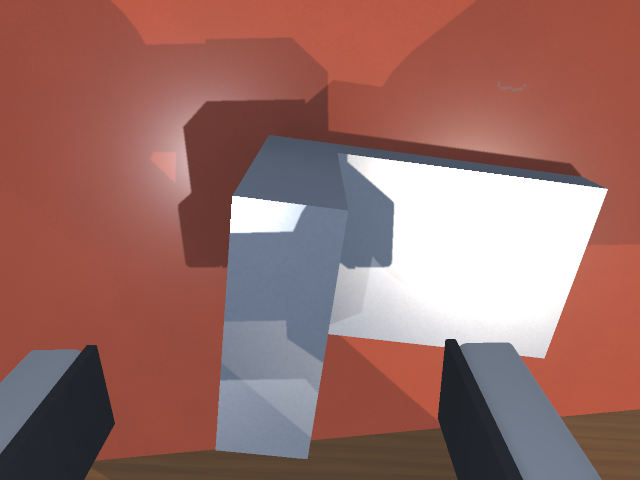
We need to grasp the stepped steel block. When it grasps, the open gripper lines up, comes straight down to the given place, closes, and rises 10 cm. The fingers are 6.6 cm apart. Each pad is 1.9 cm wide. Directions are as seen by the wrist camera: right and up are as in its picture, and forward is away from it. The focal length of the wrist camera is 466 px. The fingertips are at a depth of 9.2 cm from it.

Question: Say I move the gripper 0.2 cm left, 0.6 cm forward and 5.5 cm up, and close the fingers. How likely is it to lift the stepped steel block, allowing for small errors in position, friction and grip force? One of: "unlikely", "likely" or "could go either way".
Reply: unlikely

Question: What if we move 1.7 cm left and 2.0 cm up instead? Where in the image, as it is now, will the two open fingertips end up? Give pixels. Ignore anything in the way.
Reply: [19, 286] and [352, 280]

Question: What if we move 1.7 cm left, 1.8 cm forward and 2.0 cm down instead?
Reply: [69, 444] and [348, 440]

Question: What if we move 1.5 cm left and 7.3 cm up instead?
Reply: [31, 15] and [364, 8]
